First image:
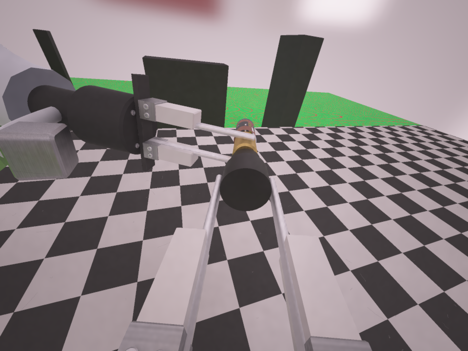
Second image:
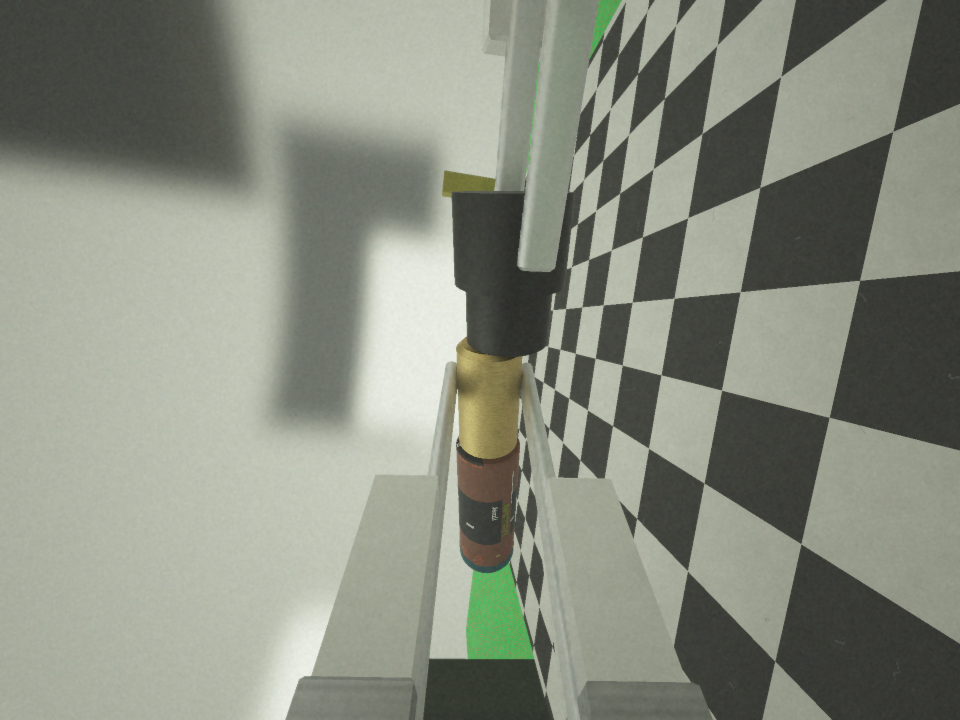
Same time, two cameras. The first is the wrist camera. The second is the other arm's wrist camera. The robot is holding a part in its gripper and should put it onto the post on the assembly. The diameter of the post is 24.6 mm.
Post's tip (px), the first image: (244, 156)
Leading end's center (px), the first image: (245, 162)
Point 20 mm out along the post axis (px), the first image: (244, 165)
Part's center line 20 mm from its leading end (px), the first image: (245, 172)
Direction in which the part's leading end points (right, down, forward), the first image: [0.06, -0.48, 0.87]
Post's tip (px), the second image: (489, 342)
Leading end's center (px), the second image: (506, 339)
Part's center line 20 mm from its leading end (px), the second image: (508, 286)
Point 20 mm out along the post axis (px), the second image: (490, 288)
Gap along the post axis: 0.4 mm
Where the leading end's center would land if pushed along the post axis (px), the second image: (506, 340)
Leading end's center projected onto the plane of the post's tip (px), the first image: (245, 162)
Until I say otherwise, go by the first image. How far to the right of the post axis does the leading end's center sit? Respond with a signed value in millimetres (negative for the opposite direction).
0.5
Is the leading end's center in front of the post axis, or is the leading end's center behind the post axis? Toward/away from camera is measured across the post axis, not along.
Behind
